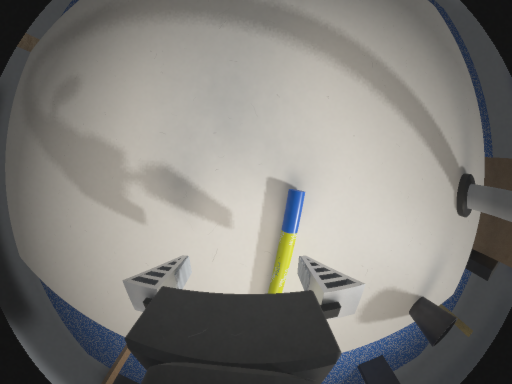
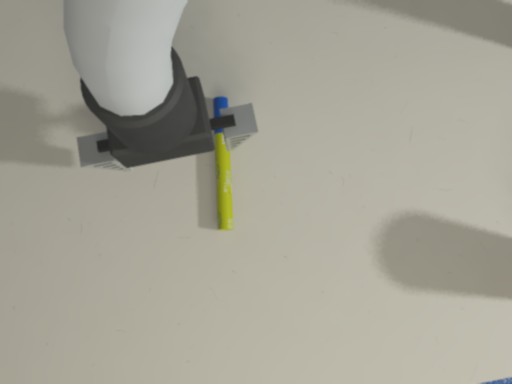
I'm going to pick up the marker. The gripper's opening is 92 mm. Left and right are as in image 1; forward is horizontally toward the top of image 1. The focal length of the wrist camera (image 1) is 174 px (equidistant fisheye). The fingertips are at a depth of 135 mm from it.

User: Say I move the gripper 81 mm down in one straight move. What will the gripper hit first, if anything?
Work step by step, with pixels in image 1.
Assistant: Path of the gripper's tip: (243, 266) to (246, 232)
Height above the table: 41 mm to -40 mm
After 27 mm, a finger hits the marker at (292, 243).
Answer: The marker

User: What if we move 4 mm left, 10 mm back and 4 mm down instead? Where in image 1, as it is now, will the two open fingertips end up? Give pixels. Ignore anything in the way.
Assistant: (189, 270) and (291, 272)

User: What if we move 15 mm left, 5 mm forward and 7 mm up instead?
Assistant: (171, 261) and (281, 265)
